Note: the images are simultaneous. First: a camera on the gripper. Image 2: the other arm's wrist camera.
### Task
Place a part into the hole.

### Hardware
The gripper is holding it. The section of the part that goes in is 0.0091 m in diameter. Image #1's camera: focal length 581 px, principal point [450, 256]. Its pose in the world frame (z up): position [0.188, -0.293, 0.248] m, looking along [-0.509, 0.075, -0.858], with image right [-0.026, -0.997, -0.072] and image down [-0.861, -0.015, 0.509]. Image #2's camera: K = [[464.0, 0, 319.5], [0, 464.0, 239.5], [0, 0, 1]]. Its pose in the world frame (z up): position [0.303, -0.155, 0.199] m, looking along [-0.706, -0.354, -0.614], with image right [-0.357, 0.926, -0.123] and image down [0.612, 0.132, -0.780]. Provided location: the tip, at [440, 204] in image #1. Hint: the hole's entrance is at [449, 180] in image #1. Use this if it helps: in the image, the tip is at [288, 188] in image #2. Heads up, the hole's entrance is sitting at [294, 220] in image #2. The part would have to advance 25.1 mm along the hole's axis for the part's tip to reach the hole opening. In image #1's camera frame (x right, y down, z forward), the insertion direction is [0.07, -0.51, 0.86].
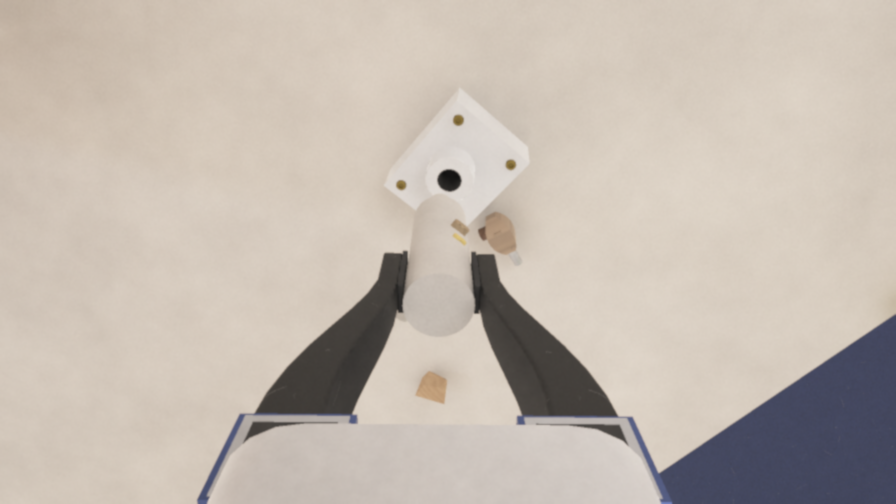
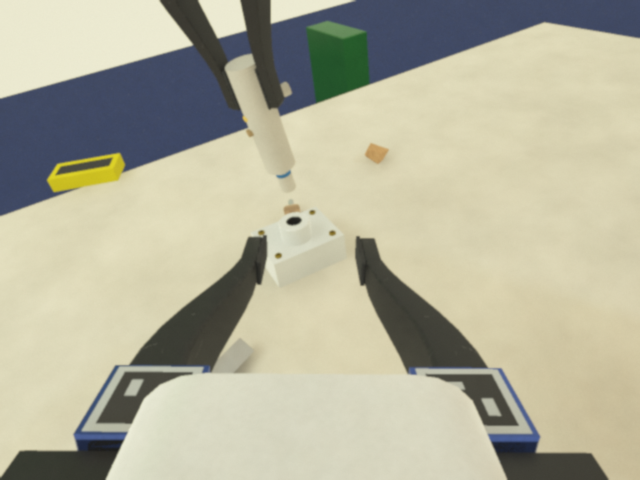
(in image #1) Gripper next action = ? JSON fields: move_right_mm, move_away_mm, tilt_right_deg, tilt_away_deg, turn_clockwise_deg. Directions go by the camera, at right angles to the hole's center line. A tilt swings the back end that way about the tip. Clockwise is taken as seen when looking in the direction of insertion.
{"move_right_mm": 1.8, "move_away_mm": 0.8, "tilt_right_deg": -3, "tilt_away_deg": 8, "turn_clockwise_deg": 0}
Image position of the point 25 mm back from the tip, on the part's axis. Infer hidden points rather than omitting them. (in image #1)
[439, 229]
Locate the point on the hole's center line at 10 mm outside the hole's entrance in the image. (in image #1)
[447, 190]
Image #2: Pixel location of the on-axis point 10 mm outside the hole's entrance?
[291, 207]
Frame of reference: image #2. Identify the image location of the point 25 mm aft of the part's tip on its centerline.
[275, 153]
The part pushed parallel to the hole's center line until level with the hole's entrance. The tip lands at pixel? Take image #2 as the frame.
[295, 222]
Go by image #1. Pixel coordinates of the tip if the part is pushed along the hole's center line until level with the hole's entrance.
[445, 177]
